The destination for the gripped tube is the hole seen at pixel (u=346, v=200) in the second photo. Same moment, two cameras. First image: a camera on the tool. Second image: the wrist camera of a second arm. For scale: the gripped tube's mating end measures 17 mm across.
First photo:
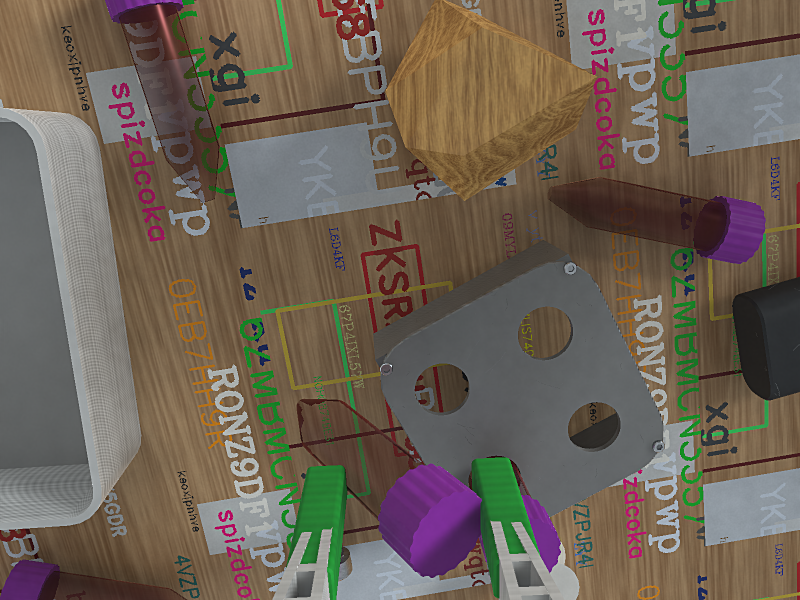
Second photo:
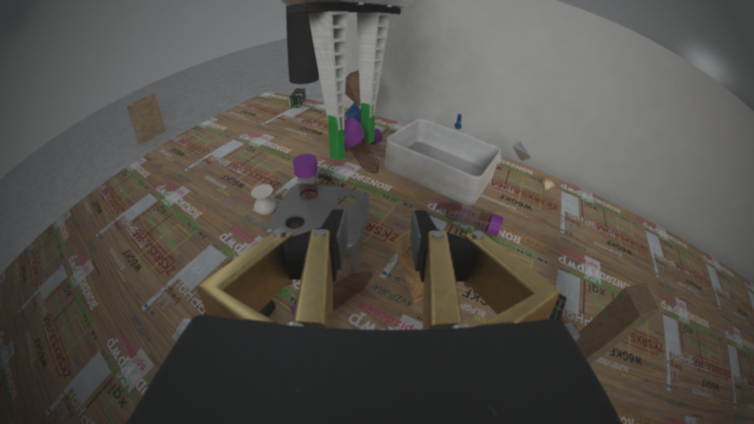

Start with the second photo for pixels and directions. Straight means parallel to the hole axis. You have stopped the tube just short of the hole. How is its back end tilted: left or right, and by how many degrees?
Left, 24°
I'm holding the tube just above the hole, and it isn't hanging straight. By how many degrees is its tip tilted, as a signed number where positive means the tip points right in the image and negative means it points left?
24°
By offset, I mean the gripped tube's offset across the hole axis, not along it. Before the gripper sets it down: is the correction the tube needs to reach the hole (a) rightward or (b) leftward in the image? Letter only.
b
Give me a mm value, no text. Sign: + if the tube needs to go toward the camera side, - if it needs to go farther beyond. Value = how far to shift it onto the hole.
33.8
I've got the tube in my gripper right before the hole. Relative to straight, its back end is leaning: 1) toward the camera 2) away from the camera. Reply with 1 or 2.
1
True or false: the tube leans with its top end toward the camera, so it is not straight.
True
